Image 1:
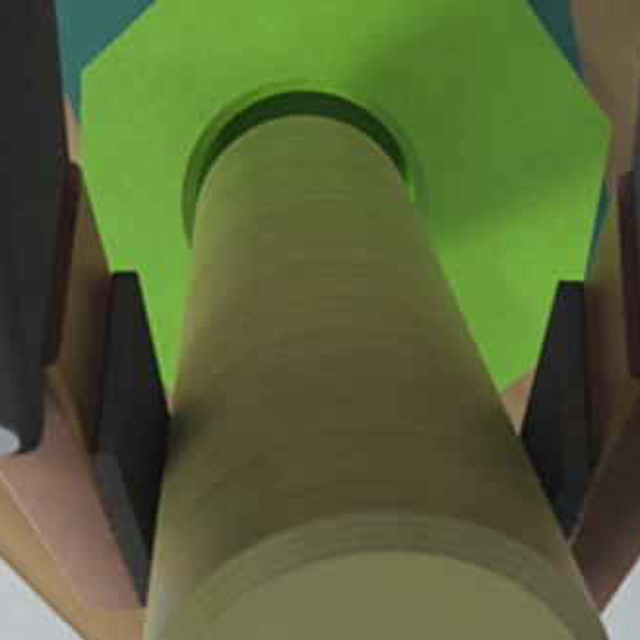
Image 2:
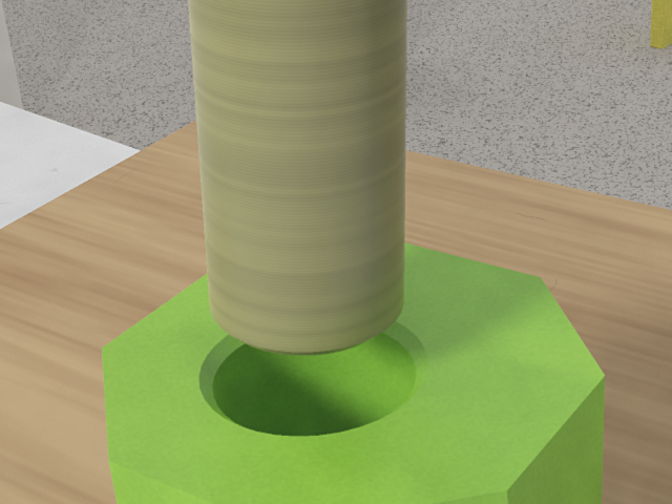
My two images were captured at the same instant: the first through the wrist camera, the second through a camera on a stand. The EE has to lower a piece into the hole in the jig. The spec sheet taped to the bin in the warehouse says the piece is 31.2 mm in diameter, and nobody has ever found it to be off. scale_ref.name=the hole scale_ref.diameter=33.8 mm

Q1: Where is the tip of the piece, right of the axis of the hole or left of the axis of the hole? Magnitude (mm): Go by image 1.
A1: 0.0 mm
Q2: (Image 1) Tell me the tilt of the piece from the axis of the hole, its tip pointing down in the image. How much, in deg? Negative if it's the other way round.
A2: -1
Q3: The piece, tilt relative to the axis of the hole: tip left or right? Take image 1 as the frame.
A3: left
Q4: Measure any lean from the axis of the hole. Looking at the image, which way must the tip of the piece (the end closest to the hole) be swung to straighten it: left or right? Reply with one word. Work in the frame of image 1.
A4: right
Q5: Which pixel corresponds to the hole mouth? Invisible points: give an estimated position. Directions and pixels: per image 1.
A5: (304, 208)
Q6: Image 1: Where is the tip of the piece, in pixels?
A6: (303, 225)
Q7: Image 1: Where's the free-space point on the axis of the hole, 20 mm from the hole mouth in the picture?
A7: (302, 241)
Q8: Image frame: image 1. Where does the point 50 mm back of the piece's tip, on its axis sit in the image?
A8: (320, 337)
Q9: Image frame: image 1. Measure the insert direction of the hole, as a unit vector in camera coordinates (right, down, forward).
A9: [0.01, -0.47, 0.88]
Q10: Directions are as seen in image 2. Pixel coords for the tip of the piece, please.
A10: (307, 308)
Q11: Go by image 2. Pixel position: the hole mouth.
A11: (313, 366)
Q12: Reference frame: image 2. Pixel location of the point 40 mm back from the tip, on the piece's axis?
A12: (300, 75)
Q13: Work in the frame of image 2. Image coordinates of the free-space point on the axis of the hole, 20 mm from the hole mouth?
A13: (302, 261)
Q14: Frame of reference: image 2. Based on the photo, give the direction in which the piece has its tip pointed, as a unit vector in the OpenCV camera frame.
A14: [0.02, 0.88, 0.48]
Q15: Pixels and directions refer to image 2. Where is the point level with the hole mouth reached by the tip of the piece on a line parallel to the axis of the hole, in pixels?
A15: (312, 366)
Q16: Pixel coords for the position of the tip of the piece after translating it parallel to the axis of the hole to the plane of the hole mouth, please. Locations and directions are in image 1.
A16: (304, 207)
